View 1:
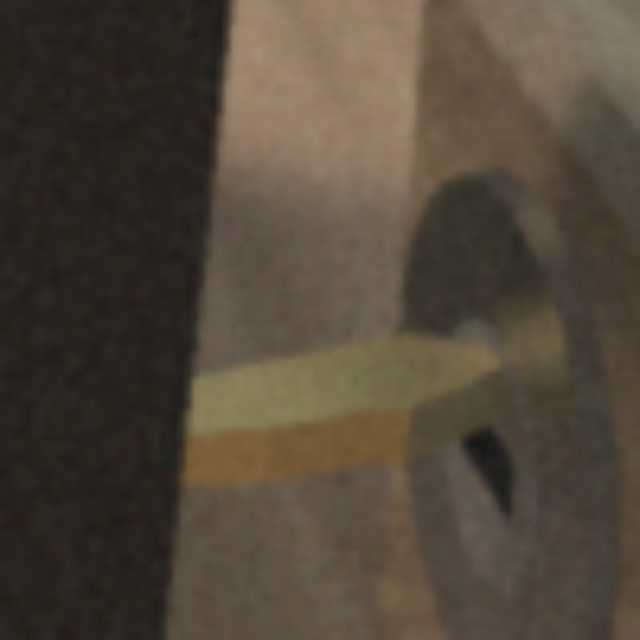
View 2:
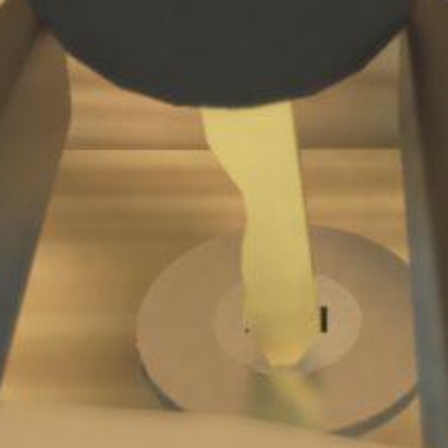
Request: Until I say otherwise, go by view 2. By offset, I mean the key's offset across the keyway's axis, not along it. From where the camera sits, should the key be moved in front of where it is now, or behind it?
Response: behind
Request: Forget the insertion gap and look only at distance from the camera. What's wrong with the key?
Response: Too close to the camera.
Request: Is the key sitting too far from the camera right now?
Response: No
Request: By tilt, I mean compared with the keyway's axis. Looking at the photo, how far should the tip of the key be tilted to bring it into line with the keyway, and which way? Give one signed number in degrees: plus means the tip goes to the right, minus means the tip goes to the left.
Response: -5°
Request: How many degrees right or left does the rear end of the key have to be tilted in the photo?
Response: 5° right.
